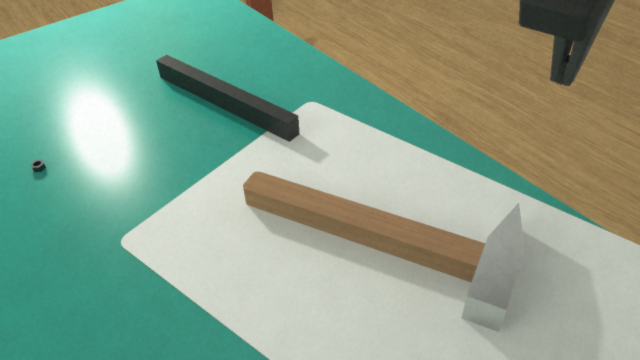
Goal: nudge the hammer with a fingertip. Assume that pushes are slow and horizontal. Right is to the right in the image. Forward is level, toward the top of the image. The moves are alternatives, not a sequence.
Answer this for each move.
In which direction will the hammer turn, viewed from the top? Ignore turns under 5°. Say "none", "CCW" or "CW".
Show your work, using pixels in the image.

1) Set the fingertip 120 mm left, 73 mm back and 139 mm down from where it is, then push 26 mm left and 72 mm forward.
Center of mass: [479, 264]
Path: [403, 270] to [367, 210]
Looking along the push, its line passes 60 mm left of the center of mass.
Pushing on the left turns it clockwise.
Answer: CW

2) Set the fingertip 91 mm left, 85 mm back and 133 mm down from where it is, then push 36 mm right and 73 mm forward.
Center of mass: [479, 264]
Path: [441, 277] to [467, 212]
Looking along the push, its line passes 25 mm left of the center of mass.
Pushing on the left turns it clockwise.
Answer: CW

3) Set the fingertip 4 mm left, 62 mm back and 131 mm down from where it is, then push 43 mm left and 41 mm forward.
Center of mass: [479, 264]
Path: [539, 252] to [478, 217]
Looking along the push, its line passes 44 mm right of the center of mass.
Pushing on the right turns it counterclockwise.
Answer: CCW
